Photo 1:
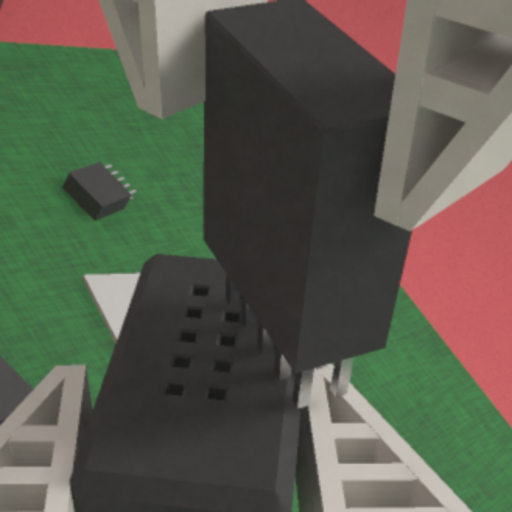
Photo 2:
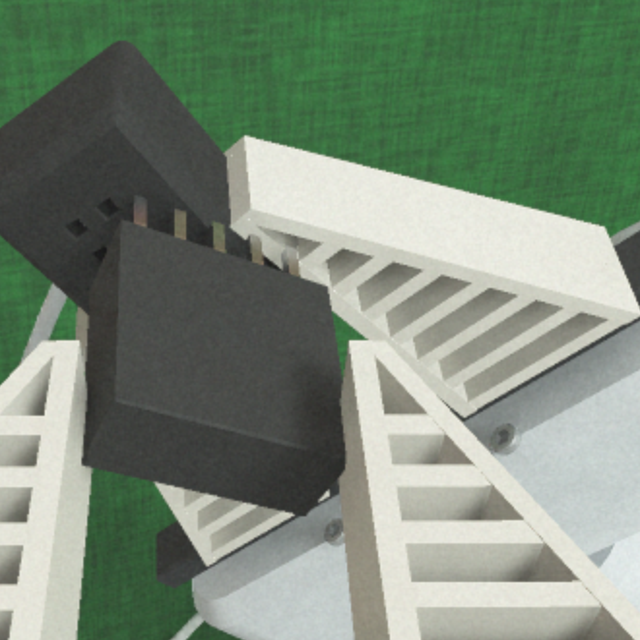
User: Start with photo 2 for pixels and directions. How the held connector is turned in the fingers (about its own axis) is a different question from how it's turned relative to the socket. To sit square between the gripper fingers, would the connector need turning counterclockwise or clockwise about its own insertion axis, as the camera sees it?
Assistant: Counterclockwise
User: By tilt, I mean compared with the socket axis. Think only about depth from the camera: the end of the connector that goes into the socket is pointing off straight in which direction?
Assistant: Toward the camera
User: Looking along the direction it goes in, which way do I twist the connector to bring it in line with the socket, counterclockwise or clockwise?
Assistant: Twist it 30° clockwise.
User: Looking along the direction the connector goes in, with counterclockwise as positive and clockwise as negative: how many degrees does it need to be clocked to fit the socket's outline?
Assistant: -30°
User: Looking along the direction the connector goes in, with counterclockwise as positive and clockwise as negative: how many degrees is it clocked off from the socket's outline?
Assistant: 30°
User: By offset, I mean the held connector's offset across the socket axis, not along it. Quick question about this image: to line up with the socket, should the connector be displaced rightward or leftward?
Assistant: It should be displaced leftward.
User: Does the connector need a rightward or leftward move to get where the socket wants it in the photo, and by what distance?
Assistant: Leftward, 7.9 mm
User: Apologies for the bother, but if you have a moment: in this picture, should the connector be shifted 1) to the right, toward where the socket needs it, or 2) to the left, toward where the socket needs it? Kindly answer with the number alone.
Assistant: 2
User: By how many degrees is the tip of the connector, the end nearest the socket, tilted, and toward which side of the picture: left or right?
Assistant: 2° to the left
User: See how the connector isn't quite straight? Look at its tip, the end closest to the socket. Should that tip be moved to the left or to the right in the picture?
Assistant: Right
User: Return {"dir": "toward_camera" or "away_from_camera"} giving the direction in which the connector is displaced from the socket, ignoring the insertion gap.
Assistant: {"dir": "toward_camera"}
